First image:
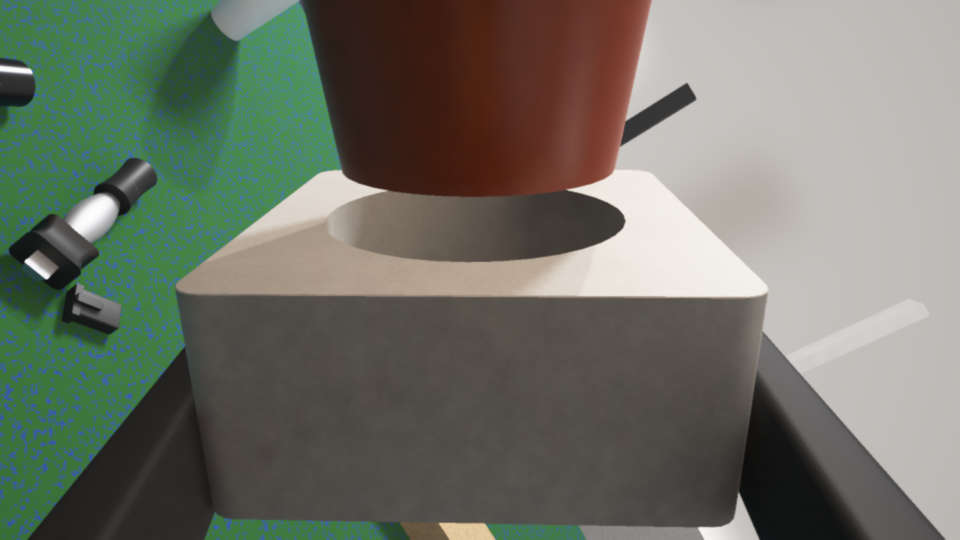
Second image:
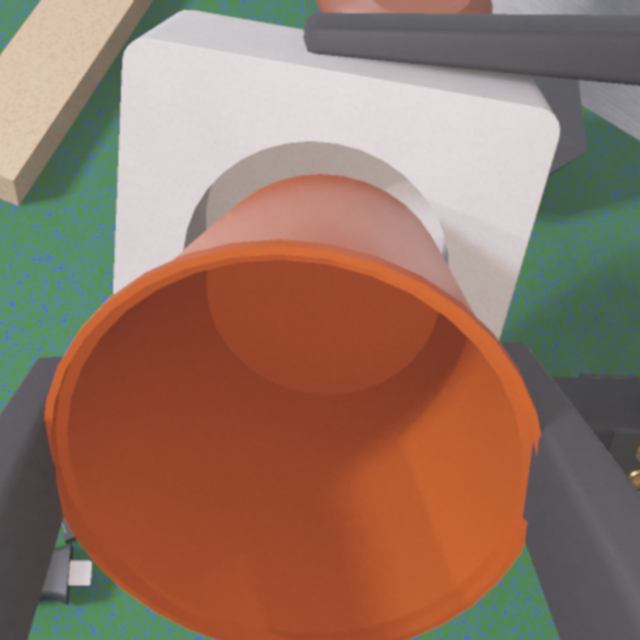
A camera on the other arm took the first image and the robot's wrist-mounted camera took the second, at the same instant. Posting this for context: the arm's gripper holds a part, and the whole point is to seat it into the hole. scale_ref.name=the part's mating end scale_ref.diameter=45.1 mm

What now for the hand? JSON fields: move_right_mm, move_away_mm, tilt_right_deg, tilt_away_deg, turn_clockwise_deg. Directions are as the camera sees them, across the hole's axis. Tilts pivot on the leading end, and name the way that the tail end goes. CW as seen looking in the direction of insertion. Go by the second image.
{"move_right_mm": -2.3, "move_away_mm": 0.8, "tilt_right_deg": 0, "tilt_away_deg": 0, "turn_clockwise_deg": 0}
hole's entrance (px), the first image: (475, 214)
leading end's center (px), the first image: (478, 164)
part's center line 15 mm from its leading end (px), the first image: (477, 71)
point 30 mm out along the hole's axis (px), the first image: (473, 33)
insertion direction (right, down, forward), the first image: [0.01, 0.94, 0.34]
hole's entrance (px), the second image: (314, 273)
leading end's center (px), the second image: (322, 292)
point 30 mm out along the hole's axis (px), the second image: (297, 347)
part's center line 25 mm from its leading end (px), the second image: (310, 359)
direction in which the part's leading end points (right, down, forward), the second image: [0.09, -0.49, 0.87]
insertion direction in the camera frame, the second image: [0.09, -0.49, 0.87]
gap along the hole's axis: 9 mm
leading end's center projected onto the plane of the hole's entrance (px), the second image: (326, 272)
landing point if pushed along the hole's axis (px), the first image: (478, 217)
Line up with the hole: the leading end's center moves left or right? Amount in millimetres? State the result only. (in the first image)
1 mm left
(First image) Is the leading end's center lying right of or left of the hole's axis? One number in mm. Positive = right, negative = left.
1
